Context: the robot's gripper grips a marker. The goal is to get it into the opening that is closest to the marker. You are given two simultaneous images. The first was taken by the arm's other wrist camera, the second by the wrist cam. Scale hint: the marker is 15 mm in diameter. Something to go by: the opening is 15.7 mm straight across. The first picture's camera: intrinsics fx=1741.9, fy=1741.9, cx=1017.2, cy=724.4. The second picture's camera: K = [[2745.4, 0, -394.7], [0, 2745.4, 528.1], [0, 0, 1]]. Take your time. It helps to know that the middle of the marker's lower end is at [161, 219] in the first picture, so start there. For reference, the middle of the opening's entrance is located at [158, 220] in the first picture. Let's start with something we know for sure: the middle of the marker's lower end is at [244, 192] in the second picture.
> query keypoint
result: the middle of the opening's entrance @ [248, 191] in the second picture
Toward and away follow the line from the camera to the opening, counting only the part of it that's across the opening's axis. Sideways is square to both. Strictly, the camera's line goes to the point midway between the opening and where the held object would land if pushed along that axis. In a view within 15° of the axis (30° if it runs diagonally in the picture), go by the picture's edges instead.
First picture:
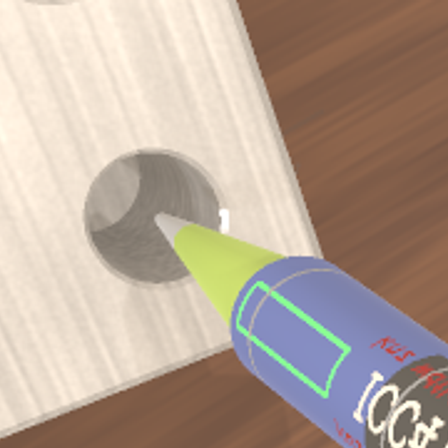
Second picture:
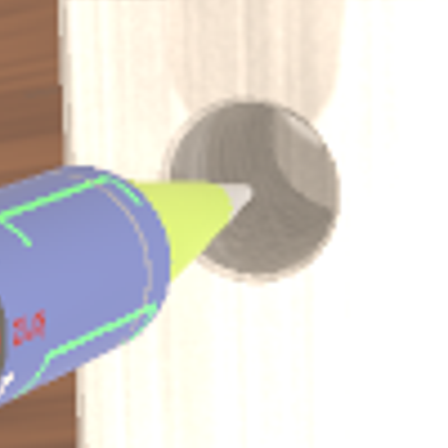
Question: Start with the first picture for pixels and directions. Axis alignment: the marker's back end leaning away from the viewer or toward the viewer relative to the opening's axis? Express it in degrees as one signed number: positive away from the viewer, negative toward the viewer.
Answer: 3

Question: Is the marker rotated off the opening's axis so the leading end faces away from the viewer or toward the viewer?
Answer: Toward

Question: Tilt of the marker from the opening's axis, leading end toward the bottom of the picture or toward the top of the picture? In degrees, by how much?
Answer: Up, 3°

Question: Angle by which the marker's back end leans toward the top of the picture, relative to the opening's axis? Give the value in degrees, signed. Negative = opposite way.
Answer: -3

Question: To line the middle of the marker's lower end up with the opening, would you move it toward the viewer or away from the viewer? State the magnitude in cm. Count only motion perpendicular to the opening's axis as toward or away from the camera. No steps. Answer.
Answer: Toward, 0.01 cm

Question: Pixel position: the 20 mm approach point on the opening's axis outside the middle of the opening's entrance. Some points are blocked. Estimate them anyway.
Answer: [231, 263]

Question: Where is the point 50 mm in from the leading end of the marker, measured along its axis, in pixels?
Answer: [364, 372]

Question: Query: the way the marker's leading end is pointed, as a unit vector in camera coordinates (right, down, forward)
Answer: [-0.69, -0.48, 0.54]

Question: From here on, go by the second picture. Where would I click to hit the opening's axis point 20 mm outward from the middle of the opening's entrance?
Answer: [158, 245]

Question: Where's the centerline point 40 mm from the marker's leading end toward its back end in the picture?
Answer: [56, 270]

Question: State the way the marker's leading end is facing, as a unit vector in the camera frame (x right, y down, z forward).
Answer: [0.55, -0.25, 0.80]

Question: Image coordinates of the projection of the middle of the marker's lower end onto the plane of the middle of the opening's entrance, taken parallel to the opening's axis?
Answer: [245, 192]

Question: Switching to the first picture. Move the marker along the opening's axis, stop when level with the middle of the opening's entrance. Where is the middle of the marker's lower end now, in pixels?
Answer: [160, 218]
